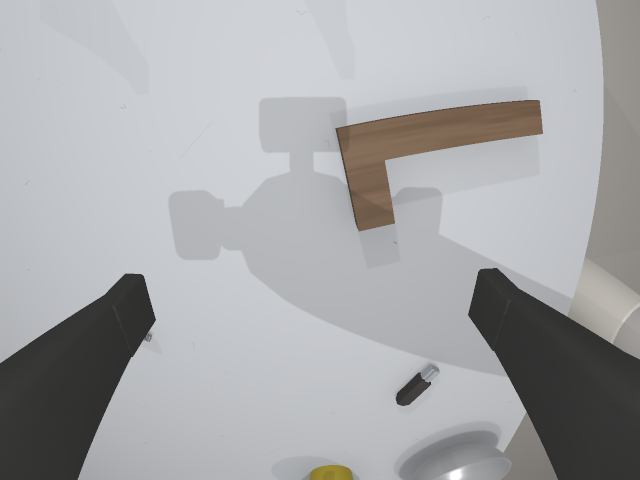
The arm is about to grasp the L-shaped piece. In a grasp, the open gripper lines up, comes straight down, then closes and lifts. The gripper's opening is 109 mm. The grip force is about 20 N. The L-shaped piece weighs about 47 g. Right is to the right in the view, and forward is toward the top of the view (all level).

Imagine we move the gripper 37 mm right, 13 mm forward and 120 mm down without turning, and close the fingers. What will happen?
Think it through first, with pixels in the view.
Open fingertips: (282, 180) and (444, 182)
Their height above the table: 11 mm
Way in: clear.
The fingers overlap it by 5 mm from their tips.
Width at the pads: 29 mm
Once gripped, the pads press on it head-on.
Weight: about 47 g
Center of mass: (432, 141), 52 mm horizontally from the middle of where it's gripped
The pads can hold that.
Answer: It's held firmly, and lifts cleanly.

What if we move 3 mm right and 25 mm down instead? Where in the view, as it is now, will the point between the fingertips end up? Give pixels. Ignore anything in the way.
(319, 265)

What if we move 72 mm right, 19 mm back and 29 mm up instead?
(536, 382)

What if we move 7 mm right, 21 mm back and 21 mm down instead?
(328, 317)

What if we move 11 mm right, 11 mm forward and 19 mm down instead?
(342, 244)
